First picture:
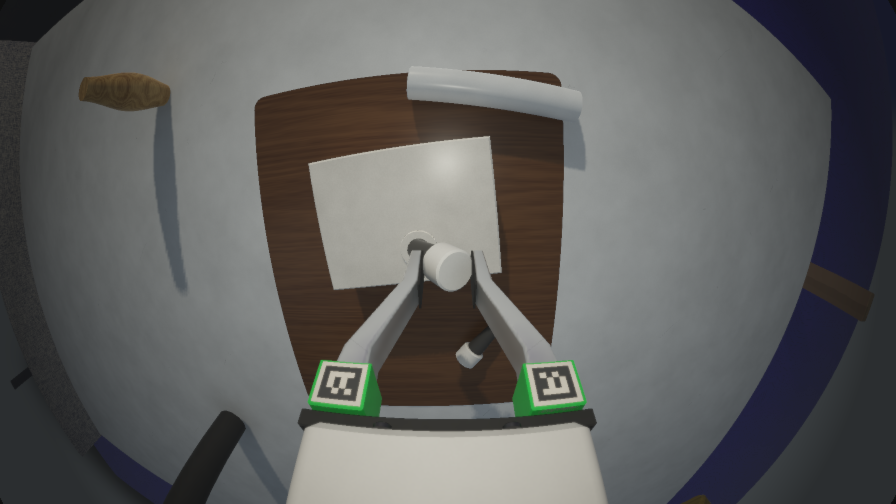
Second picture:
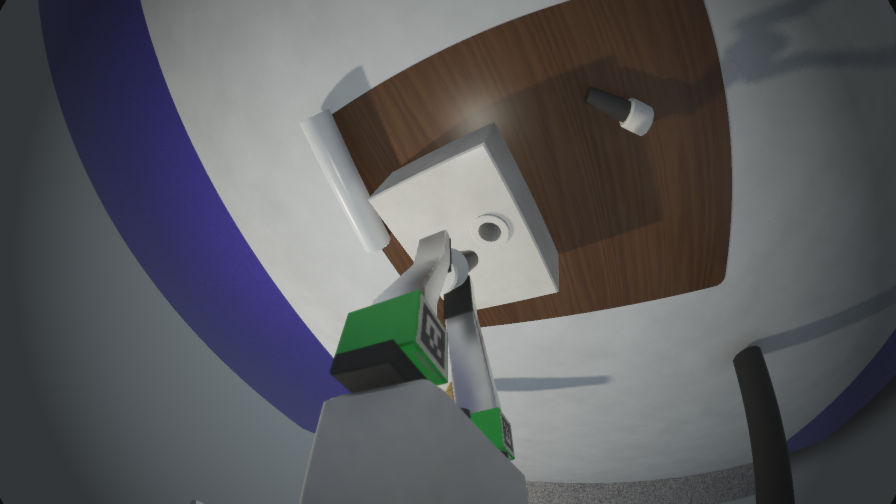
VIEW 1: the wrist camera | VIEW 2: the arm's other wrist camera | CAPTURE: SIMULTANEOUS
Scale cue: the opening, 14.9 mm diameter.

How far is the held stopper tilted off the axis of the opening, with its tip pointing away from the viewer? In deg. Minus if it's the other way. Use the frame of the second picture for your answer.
27
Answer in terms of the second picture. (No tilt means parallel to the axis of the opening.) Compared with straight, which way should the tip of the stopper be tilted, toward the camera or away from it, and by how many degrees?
Toward the camera, 27°
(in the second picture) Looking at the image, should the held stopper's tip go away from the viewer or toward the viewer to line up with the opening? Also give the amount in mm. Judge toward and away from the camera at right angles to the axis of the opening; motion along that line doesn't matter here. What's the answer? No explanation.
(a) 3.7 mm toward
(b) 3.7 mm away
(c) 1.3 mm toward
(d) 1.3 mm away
a
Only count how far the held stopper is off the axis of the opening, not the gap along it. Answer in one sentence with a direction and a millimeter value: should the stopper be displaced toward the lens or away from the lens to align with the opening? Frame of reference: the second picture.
It should be displaced 3.7 mm toward the lens.
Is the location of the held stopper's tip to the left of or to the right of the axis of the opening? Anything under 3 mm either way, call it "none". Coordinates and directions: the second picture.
Left
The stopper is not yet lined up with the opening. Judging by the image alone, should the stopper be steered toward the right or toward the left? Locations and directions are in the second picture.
Toward the right
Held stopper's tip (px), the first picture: (416, 249)
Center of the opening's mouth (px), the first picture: (418, 249)
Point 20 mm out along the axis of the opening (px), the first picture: (415, 259)
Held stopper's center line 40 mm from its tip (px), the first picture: (454, 270)
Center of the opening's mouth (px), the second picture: (489, 232)
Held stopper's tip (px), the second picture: (469, 259)
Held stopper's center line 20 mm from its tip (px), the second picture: (455, 265)
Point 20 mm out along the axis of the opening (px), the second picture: (484, 252)
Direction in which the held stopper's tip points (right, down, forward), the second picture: [0.43, -0.14, 0.89]
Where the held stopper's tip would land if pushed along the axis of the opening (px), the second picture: (477, 233)
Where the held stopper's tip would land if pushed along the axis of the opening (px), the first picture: (419, 237)
